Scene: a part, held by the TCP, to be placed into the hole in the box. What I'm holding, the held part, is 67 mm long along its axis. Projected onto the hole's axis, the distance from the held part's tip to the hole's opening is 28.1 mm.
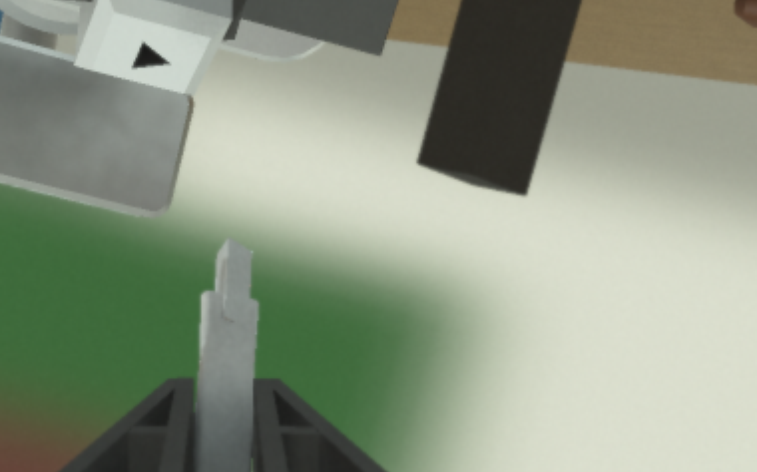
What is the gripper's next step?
Swing the part's rear end 4° closer to the camera, pivoting on its tip. Move the part 10.0 mm left and 2.3 mm farther from the camera. Then guide it straight in.
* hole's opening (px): (148, 58)
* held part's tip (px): (232, 247)
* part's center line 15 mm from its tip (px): (226, 377)
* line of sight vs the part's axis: 58°
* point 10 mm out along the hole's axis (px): (144, 123)
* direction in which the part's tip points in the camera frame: [0.05, -0.87, 0.48]
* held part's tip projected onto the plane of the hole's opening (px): (235, 47)
